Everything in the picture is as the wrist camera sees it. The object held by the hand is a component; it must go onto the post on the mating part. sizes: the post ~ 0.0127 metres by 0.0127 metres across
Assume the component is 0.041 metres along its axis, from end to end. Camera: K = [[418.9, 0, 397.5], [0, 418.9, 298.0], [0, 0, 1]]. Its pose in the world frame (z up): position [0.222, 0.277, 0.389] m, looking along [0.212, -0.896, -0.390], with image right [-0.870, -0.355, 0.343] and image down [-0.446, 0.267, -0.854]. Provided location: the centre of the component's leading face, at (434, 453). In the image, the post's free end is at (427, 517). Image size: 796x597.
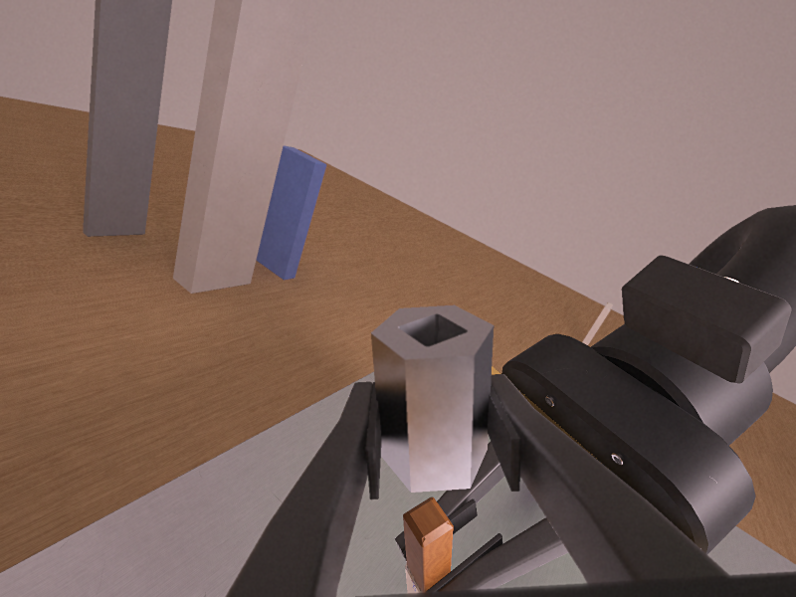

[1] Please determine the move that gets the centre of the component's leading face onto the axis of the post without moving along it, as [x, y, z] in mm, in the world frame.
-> [1.0, 2.8, -1.3]
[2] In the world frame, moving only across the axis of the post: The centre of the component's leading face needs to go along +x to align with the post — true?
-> Yes
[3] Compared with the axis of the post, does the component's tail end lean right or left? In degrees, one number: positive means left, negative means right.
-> 1
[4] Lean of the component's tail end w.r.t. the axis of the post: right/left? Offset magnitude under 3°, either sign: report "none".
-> none
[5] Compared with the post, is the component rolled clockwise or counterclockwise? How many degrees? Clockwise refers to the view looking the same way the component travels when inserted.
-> Counterclockwise, 2°
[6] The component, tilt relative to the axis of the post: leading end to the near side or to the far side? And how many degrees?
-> Near side, 12°
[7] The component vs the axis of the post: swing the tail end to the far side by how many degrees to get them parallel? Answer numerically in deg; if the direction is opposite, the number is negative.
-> -12
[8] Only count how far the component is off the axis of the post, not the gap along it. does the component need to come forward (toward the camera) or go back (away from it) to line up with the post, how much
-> forward, 2.4 mm
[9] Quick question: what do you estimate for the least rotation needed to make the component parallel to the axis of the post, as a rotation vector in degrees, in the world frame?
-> [-10, -4, 5]
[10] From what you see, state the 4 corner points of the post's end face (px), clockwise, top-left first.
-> (406, 513), (431, 496), (449, 522), (423, 540)
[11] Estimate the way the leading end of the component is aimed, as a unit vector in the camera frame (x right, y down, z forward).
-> [0.05, 0.91, 0.40]
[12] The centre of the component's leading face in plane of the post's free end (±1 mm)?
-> No
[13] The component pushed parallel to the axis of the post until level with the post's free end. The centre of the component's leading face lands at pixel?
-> (434, 511)
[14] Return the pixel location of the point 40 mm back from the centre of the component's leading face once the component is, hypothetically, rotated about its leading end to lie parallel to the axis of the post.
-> (434, 352)
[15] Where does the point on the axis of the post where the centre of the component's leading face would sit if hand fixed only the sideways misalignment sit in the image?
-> (426, 460)
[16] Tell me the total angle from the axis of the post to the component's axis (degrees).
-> 12°
